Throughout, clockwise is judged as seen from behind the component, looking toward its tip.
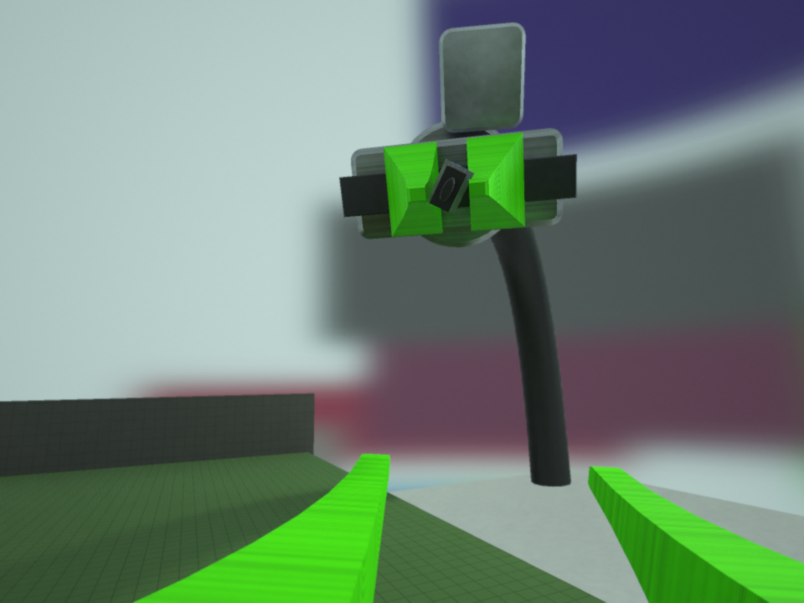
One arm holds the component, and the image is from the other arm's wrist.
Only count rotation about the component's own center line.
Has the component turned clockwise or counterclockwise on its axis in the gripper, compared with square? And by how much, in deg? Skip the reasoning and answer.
30 deg counterclockwise

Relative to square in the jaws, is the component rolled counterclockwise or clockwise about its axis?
counterclockwise

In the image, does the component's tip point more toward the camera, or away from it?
toward
